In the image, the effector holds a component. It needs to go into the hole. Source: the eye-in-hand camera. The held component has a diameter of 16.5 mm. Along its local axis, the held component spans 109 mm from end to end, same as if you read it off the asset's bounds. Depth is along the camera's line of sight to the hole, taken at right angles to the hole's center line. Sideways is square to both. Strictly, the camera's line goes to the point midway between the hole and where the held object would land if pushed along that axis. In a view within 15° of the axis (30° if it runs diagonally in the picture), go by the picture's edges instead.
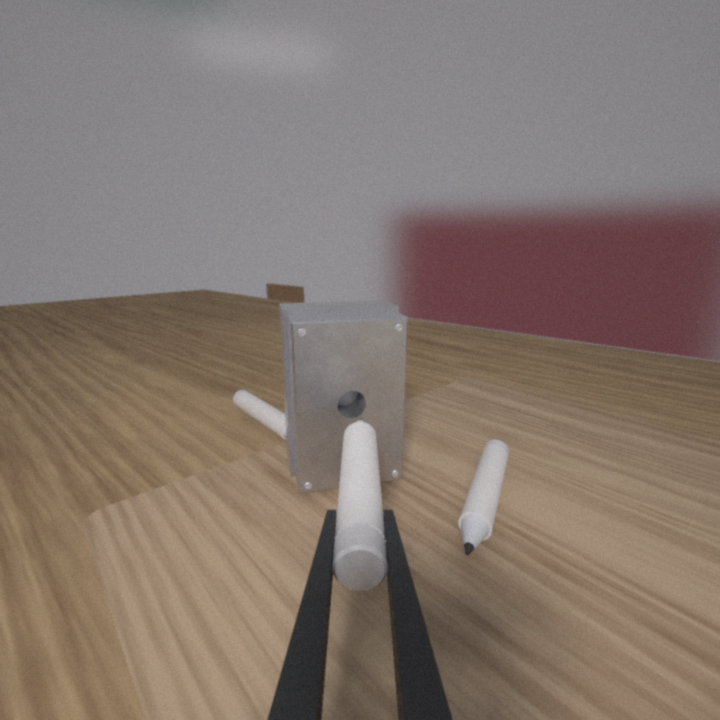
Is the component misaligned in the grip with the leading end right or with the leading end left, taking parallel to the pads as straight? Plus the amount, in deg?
0°

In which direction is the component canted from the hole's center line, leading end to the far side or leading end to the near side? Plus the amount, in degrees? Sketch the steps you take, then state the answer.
Leading end at (360, 420)
50 mm back along its center line: (360, 467)
If it were straight, that would be at (387, 466)
The difference has a component of 12.3 px to the near side
At about 1.95 px/mm, that's 12.3 / 1.95 = 6.3 mm
Its rear end leans asin(6.3 / 50) = 7° that way, so its leading end points to the far side
=> Far side, 7°

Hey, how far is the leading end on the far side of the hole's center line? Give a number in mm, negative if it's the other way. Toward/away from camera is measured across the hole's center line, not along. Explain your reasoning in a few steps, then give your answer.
Leading end at (360, 420), hole at (351, 404)
Gap along the axis ≈ 11.4 mm
Pushed straight in, it lands at (355, 412)
Its miss has a component of 8.2 px to the far side
Scale that way ≈ 1.56 px/mm
Offset = 8.2 / 1.56 = 5.3 mm
=> 5.3

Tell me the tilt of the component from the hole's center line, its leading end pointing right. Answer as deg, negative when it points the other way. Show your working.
Leading end at (360, 420)
50 mm back along its center line: (360, 467)
If it were straight, that would be at (387, 466)
The difference has a component of 24.2 px left
At about 2.3 px/mm, that's 24.2 / 2.3 = 10.5 mm
Its rear end leans asin(10.5 / 50) = 12° that way, so its leading end points right
=> 12

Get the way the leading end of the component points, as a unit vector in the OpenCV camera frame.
[0.00, -0.26, 0.96]

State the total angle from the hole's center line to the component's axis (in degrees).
14°
